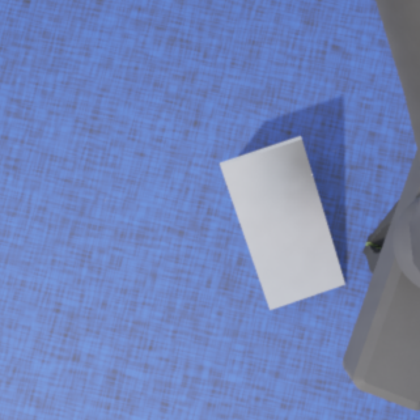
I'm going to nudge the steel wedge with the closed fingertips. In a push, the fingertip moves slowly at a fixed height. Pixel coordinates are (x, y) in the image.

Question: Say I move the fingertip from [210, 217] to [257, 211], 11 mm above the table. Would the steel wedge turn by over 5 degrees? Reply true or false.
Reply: false
